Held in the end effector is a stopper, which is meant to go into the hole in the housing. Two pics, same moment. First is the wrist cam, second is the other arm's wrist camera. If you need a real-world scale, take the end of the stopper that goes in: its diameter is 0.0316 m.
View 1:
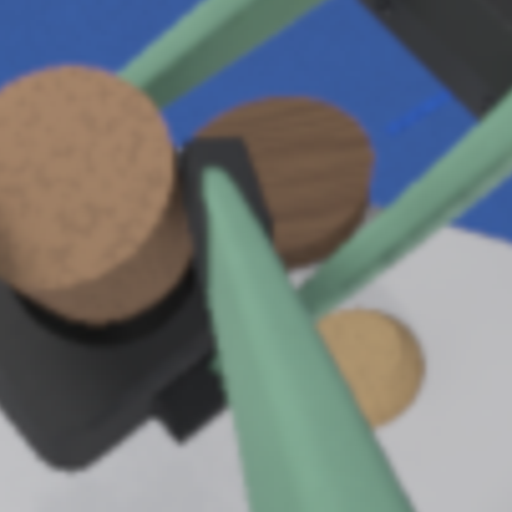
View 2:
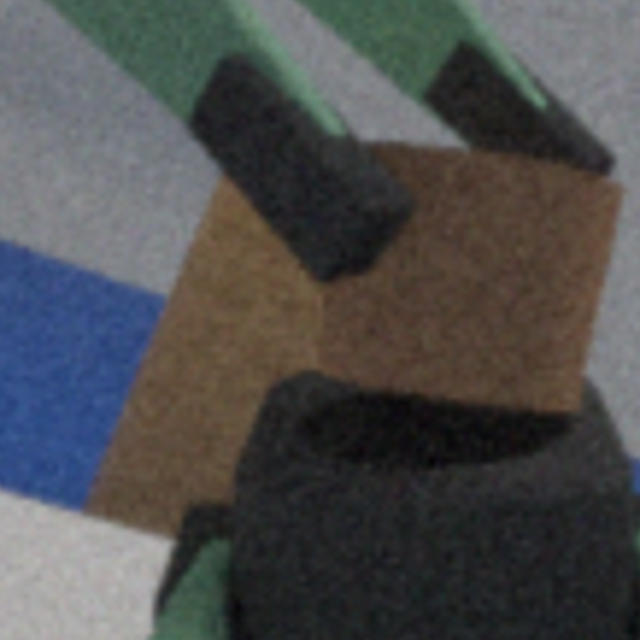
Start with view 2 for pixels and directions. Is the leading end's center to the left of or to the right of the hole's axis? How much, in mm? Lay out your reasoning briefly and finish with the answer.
Leading end at [447, 390], hole at [434, 422]
Gap along the axis ≈ 4.3 mm
Pushed straight in, it lands at [448, 425]
Its miss has a component of 13.5 px to the right
Scale that way ≈ 8.64 px/mm
Offset = 13.5 / 8.64 = 1.6 mm
Answer: right, 1.6 mm
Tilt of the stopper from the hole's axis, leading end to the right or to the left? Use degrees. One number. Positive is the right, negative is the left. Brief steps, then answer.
Leading end at [447, 390]
20 mm back along its center line: [473, 217]
If it were straight, that would be at [444, 217]
The difference has a component of 29.4 px to the right
At about 8.88 px/mm, that's 29.4 / 8.88 = 3.3 mm
Its back end leans asin(3.3 / 20) = 9° that way, so its leading end points to the left
Answer: -9
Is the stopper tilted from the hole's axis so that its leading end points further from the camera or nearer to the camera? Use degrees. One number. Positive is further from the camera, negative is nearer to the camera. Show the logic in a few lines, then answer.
If it were straight, the stopper would be seen about 74° from end-on
It's seen about 87° from end-on
Its back end leans 87 - 74 = 13° further from the camera, so its leading end points nearer to the camera
Answer: -13
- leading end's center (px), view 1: [103, 230]
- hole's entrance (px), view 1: [102, 251]
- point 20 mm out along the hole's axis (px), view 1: [104, 208]
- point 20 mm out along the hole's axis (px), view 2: [431, 252]
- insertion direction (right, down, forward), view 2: [0.02, 0.97, 0.25]
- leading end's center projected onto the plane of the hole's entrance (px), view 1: [103, 239]
